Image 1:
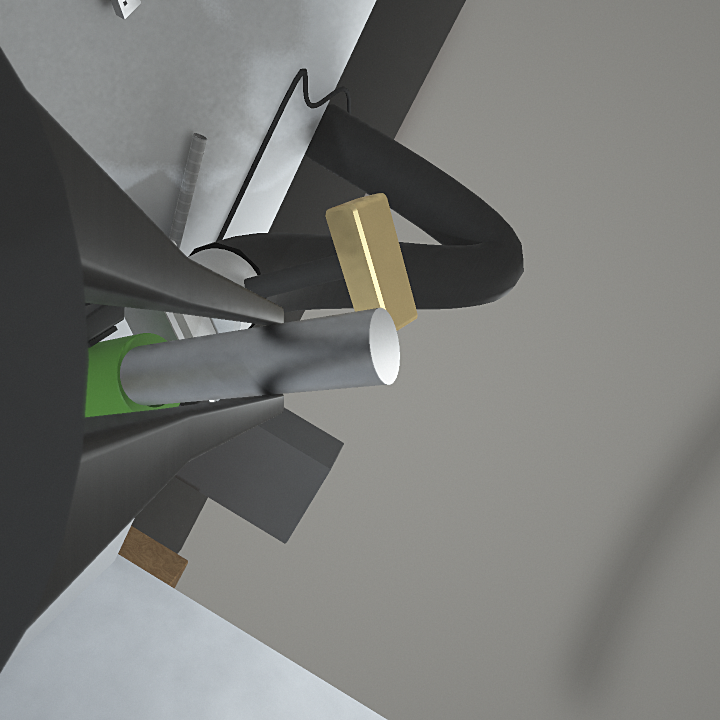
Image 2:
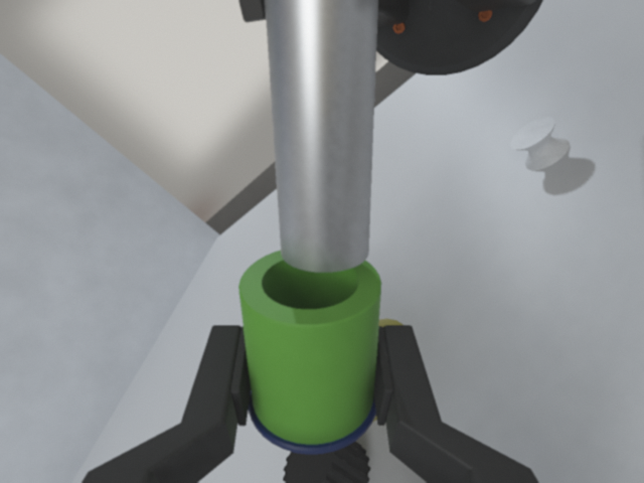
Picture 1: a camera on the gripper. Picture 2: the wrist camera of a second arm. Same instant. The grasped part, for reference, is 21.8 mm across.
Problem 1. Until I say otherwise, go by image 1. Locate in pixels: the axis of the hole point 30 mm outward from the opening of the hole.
(217, 366)
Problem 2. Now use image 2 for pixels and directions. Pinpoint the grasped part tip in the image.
(324, 250)
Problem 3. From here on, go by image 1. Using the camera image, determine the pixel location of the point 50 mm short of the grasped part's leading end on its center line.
(258, 361)
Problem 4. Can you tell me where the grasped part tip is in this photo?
(145, 375)
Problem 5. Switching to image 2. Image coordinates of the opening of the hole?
(310, 279)
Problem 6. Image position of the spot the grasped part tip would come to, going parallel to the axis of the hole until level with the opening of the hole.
(325, 264)
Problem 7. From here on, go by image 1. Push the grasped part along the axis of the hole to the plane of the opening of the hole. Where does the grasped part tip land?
(137, 376)
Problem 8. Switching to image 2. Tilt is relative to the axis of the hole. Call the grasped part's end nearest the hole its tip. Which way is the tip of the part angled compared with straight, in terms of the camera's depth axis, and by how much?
Toward the camera, 3°
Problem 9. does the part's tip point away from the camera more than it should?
no
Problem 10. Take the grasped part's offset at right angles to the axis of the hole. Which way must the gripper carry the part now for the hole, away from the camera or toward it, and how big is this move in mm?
Toward the camera, 6.7 mm.
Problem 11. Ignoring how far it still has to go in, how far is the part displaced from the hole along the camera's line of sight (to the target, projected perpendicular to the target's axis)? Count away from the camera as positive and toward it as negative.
+6.7 mm
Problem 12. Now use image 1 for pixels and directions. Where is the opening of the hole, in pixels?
(153, 376)
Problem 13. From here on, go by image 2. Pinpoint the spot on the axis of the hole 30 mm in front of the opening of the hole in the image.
(307, 156)
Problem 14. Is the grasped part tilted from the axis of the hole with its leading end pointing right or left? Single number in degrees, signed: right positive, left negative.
0
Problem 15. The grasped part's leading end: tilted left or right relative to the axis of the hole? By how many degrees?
0°
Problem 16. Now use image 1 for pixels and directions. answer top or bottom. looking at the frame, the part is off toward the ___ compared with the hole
top
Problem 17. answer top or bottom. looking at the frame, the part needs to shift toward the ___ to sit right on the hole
bottom
